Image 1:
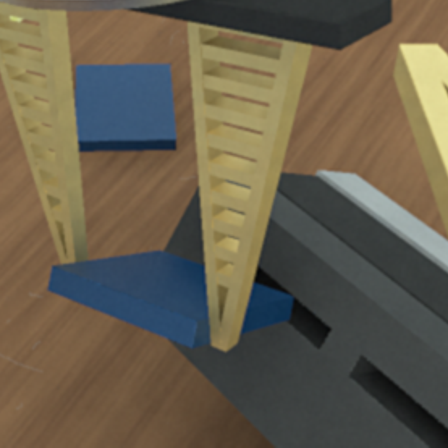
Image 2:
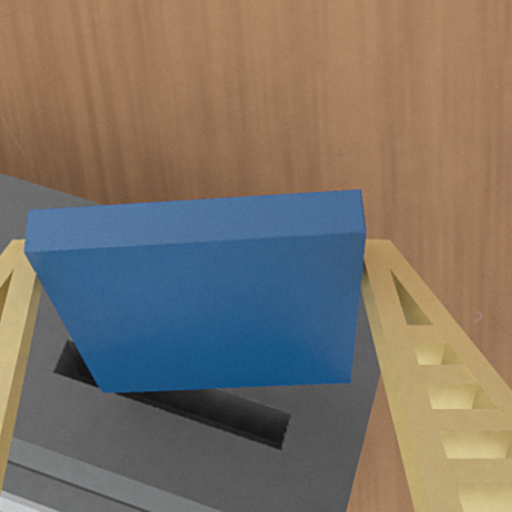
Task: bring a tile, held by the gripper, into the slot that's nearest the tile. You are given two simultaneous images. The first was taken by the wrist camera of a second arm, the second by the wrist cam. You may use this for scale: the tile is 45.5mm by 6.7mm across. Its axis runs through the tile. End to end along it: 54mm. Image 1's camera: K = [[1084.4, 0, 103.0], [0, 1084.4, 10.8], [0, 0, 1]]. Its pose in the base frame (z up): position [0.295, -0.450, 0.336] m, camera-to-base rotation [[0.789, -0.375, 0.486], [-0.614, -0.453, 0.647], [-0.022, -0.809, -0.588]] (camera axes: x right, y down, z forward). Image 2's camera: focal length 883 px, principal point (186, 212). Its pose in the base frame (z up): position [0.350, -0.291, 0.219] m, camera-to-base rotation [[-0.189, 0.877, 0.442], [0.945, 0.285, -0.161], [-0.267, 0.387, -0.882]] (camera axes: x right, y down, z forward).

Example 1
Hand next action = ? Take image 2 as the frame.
Tilt the tile's rear end 7 degrees right and 2 degrees to the near side, pivoting on its leading end. Twist it 19 degrees clockwise, as seen from its rear end. Move the tile 9.9 mm left and 1.8 mm to the near side. Then slide it straight in.
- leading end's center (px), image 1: (222, 283)
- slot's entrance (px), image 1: (266, 288)
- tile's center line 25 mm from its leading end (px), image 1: (177, 292)
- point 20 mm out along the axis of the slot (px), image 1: (227, 290)
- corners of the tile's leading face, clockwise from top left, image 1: (160, 250), (294, 296), (289, 319), (156, 271)
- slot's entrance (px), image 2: (171, 392)
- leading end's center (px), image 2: (224, 371)
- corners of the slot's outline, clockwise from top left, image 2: (67, 339), (291, 413), (280, 449), (53, 372)
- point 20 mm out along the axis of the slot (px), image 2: (169, 356)
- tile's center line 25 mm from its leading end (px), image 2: (211, 313)
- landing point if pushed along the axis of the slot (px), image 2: (222, 385)
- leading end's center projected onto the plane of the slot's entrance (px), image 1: (237, 282)
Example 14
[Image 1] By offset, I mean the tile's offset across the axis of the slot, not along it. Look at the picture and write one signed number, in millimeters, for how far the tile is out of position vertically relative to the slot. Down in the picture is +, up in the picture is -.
-2.0 mm
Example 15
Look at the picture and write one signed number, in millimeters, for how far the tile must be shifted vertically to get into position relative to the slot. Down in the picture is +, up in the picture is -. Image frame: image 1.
+2.0 mm
